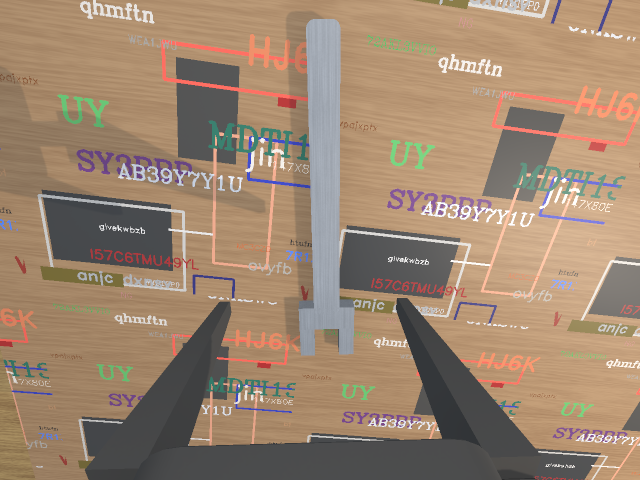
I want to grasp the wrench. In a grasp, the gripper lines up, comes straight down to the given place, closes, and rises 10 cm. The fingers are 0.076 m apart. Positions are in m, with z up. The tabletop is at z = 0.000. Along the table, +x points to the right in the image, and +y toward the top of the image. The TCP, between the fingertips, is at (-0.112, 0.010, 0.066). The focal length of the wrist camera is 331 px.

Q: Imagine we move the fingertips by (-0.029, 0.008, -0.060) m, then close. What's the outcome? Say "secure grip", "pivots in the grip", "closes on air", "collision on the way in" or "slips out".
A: collision on the way in

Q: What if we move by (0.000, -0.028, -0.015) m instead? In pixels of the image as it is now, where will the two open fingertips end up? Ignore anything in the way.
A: (242, 336) and (385, 333)

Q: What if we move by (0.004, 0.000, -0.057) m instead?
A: (257, 255) and (380, 253)

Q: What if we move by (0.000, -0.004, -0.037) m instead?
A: (246, 276) and (380, 274)

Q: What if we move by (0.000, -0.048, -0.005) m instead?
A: (241, 380) and (386, 376)

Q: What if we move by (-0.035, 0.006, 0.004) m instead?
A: (147, 301) and (321, 298)

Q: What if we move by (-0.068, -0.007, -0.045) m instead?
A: (132, 276) and (263, 274)

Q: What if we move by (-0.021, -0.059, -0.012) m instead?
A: (208, 386) and (345, 383)

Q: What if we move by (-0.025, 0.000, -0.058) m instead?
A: (210, 255) and (333, 253)
